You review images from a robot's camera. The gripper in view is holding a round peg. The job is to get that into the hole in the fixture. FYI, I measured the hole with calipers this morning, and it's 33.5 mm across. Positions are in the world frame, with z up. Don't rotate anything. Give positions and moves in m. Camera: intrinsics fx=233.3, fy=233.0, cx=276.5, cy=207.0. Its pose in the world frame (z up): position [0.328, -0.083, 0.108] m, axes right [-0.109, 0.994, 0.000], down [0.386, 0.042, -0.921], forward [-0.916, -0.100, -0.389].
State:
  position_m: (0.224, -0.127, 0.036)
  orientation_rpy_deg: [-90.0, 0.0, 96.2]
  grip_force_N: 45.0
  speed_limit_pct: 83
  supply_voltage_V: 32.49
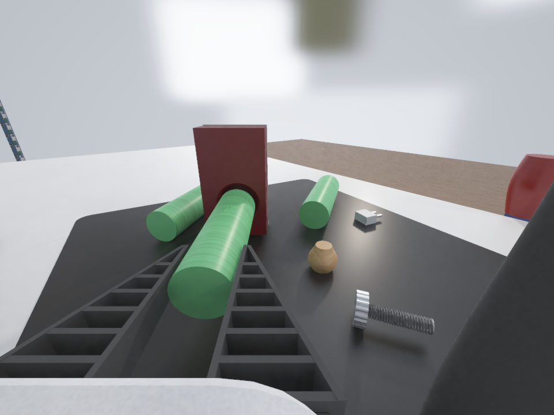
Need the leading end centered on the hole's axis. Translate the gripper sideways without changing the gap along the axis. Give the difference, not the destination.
(0.000, 0.000, 0.000)

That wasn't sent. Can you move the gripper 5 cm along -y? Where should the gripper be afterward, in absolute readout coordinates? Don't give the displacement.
(0.224, -0.177, 0.036)

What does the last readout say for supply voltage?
32.49 V
